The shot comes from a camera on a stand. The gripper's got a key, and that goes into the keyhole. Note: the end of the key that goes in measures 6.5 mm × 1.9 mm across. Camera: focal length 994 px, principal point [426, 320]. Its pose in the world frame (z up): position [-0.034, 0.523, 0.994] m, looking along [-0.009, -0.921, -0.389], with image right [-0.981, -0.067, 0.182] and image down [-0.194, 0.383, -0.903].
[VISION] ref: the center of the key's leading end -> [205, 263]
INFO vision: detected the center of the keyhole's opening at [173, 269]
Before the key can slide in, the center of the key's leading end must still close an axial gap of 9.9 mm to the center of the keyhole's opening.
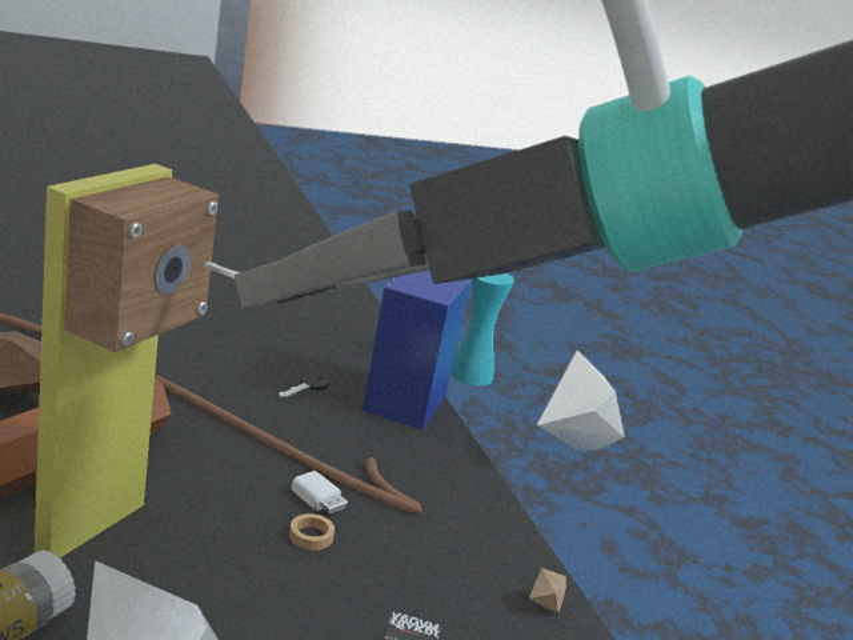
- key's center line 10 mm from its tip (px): [223, 270]
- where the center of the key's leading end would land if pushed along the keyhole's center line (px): [188, 257]
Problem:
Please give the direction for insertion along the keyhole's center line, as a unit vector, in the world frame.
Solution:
[0.92, -0.39, 0.00]
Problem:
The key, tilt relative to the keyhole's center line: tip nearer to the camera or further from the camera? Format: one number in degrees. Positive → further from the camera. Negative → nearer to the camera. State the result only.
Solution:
0
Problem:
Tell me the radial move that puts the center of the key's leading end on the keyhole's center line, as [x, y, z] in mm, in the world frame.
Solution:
[4.1, 9.5, -3.7]
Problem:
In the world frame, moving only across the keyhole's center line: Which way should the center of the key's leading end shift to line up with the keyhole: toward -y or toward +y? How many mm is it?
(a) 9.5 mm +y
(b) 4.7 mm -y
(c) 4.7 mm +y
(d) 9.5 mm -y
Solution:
a
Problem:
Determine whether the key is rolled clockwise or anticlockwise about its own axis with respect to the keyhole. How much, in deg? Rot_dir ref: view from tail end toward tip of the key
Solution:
Hard to tell from this view: probably between 34° clockwise and 3° anticlockwise. A closer look or another angle would help.
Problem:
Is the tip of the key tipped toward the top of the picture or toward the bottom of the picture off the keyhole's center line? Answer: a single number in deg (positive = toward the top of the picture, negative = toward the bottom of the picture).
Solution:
0
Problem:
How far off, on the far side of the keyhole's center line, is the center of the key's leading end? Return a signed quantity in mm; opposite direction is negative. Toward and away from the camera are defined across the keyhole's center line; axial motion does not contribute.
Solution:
+7.5
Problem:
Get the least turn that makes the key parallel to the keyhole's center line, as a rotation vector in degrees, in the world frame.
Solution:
[0, 0, 0]
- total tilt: 0°
